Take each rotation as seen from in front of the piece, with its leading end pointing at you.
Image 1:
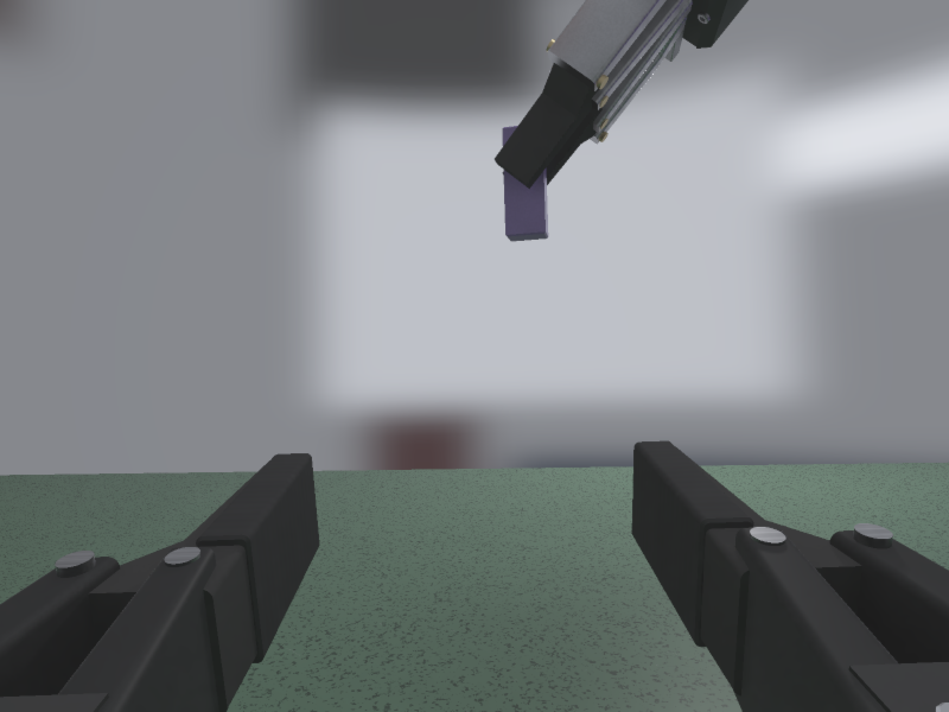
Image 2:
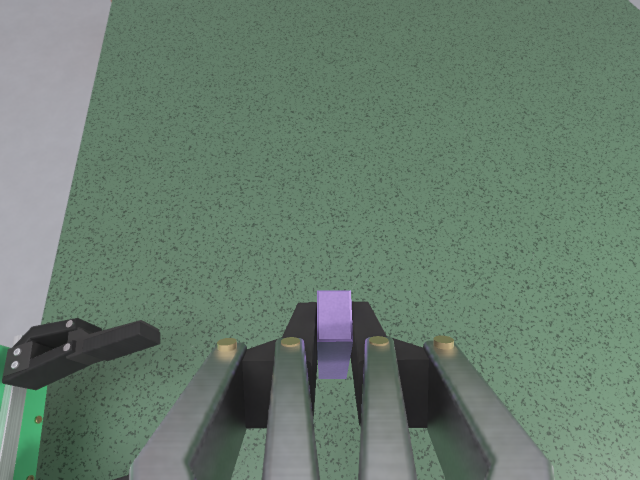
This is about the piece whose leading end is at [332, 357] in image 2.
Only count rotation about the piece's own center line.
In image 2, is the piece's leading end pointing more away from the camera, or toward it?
Away
